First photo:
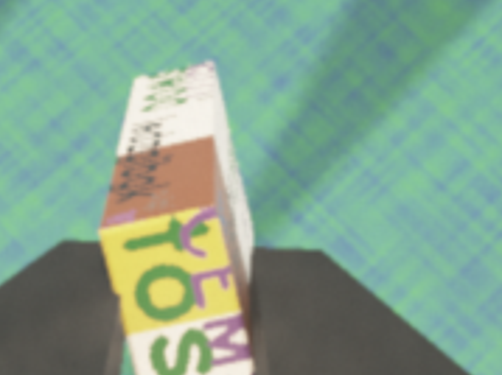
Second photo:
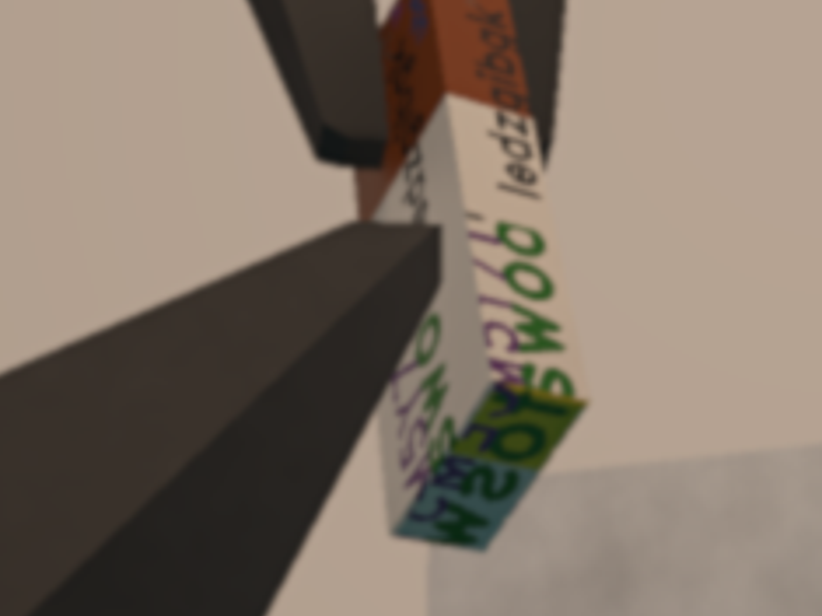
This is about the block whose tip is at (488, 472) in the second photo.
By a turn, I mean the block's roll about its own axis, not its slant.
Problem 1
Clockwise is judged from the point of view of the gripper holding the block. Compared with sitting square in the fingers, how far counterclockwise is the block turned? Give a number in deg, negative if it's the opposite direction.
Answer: 15
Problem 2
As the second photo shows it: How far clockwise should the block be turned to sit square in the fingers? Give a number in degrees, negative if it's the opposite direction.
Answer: -15
